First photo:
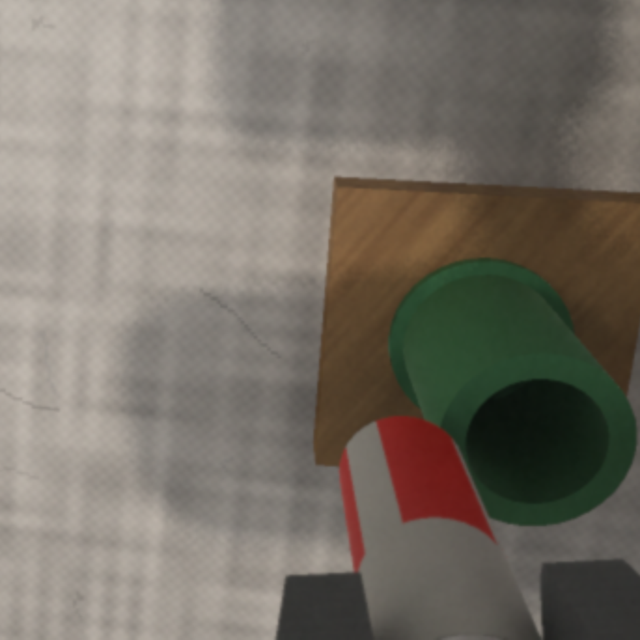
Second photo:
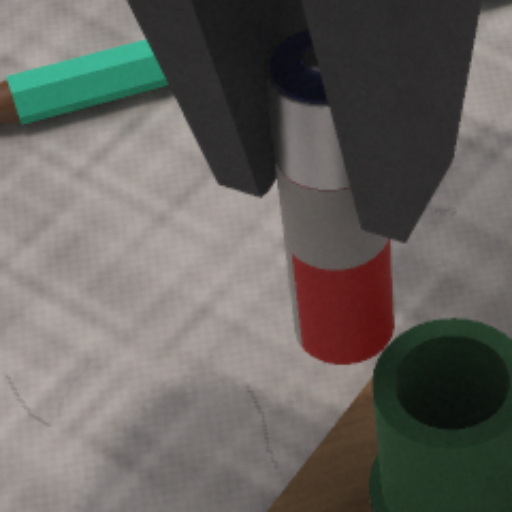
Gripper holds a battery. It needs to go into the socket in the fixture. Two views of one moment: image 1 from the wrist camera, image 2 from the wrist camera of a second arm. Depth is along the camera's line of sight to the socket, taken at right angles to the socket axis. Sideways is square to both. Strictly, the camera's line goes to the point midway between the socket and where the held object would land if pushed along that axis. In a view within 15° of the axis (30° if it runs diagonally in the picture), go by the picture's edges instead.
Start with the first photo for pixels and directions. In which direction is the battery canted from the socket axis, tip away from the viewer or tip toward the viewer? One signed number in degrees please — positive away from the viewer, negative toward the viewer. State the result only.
2
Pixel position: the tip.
(400, 471)
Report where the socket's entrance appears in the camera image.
(536, 442)
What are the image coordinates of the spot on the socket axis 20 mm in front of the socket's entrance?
(600, 551)
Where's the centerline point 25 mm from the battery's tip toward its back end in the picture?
(443, 620)
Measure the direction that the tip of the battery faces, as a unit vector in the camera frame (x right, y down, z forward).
[0.09, -0.21, 0.97]
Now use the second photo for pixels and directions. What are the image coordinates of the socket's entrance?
(452, 381)
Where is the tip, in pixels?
(344, 327)
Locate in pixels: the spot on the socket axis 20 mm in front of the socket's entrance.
(449, 295)
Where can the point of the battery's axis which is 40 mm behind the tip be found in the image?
(328, 124)
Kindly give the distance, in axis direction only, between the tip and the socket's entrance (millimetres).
4.5 mm
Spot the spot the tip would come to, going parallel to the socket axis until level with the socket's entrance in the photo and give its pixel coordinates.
(346, 346)
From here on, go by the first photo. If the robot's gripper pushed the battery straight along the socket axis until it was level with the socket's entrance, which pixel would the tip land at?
(395, 450)
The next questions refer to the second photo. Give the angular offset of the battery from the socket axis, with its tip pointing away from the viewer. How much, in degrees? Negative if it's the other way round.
-2
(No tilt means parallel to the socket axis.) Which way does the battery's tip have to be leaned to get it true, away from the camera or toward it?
Away
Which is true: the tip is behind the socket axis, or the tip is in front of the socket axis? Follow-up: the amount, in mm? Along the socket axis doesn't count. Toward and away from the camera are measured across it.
Behind, 7.7 mm
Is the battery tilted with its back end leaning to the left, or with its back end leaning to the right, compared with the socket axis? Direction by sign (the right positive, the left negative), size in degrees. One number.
1
